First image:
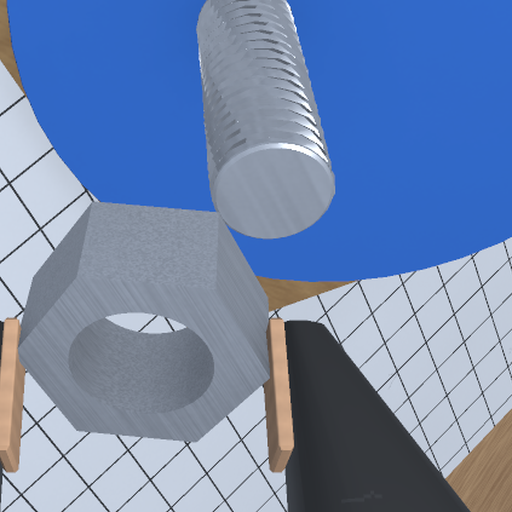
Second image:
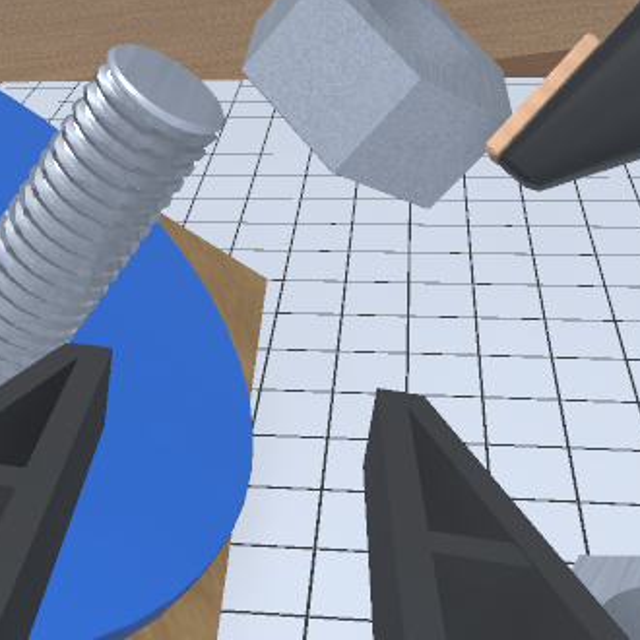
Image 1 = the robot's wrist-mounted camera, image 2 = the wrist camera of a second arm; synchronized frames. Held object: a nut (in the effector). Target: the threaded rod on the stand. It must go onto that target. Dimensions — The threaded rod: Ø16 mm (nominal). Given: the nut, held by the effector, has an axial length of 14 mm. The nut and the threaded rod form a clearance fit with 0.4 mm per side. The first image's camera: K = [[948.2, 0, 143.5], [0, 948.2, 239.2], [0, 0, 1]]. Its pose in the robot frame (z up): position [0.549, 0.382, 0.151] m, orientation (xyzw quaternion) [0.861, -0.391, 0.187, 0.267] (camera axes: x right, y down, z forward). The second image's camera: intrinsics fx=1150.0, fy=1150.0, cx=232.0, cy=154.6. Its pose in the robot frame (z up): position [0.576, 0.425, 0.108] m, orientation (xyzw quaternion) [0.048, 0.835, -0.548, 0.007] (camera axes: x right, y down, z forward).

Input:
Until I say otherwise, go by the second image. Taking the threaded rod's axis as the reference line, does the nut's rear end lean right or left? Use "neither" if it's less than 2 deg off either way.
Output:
right
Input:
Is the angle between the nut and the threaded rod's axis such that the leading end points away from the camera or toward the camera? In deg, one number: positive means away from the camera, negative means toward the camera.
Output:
2.5
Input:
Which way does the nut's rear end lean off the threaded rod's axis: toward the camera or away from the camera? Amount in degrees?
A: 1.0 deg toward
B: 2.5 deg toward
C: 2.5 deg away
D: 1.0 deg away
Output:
B
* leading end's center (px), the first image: (150, 285)
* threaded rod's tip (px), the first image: (273, 195)
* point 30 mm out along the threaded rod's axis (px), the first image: (303, 375)
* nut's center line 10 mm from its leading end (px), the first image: (143, 343)
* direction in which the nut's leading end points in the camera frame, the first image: [0.08, -0.64, 0.77]
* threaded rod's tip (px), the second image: (169, 84)
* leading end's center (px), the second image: (338, 113)
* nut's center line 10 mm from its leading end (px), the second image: (396, 49)
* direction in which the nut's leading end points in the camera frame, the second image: [-0.59, 0.68, 0.43]
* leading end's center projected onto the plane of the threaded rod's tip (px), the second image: (298, 166)
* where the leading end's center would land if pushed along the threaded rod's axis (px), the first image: (150, 244)
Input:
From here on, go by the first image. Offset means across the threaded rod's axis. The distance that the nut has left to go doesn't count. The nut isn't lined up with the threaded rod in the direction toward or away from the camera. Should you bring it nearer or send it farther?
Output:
Nearer
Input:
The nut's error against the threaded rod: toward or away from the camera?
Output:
Away
